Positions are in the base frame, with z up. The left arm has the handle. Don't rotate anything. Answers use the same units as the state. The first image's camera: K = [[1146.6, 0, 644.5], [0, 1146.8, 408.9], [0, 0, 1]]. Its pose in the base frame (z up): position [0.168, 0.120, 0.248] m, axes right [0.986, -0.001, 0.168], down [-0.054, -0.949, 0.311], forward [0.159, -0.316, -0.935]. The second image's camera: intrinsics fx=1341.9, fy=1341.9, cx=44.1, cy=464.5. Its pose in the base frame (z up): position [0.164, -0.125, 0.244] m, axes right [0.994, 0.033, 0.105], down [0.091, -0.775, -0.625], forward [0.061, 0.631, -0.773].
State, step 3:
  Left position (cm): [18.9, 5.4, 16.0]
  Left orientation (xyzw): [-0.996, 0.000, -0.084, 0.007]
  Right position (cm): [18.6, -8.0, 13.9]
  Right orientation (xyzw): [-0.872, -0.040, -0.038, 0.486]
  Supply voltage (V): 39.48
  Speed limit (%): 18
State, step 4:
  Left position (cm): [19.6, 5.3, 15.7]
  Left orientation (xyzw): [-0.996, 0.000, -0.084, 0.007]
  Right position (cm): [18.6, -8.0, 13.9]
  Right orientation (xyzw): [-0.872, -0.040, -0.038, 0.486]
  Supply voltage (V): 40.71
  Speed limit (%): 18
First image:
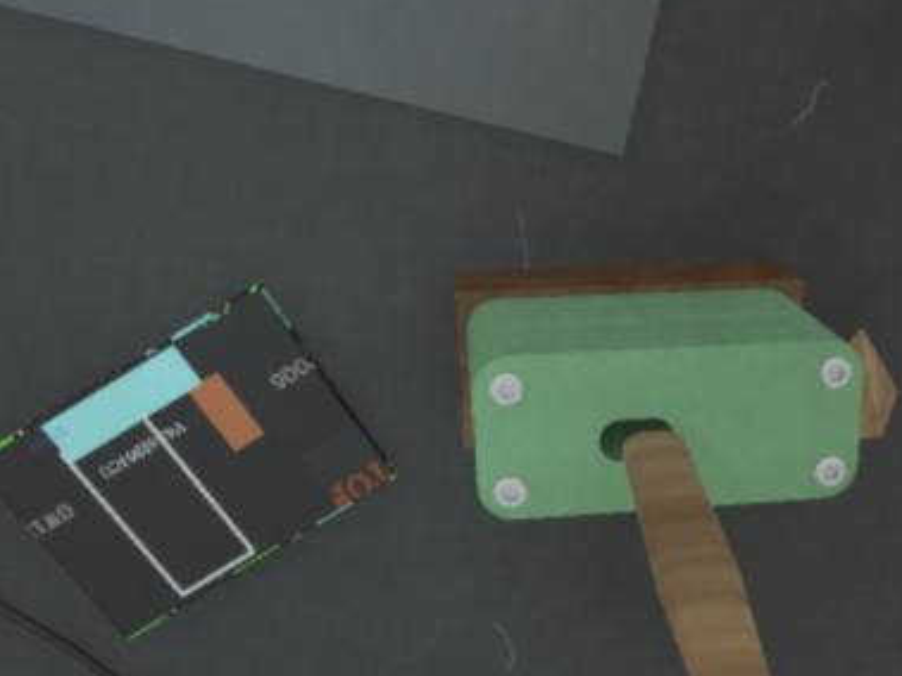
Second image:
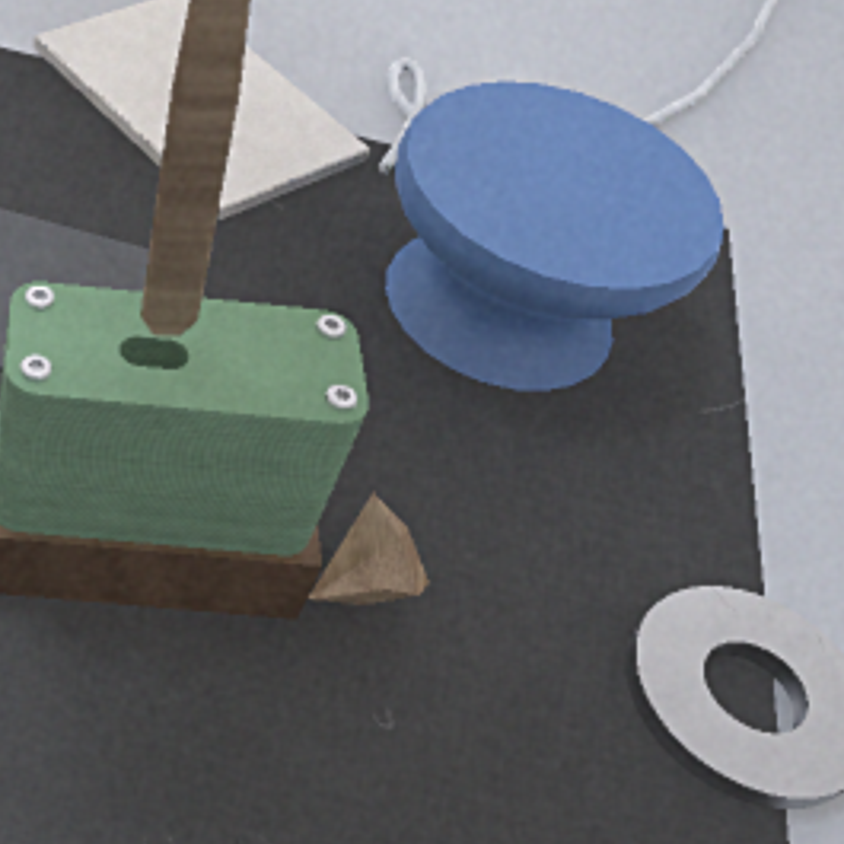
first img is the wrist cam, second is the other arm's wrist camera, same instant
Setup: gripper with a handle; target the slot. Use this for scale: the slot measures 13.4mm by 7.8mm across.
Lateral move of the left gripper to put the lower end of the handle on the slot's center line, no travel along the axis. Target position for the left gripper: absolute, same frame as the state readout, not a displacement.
[19.4, 5.1, 15.7]

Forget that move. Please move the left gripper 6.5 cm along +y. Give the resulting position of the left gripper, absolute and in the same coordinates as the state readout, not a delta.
[19.6, 11.8, 15.7]

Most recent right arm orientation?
[-0.872, -0.040, -0.038, 0.486]
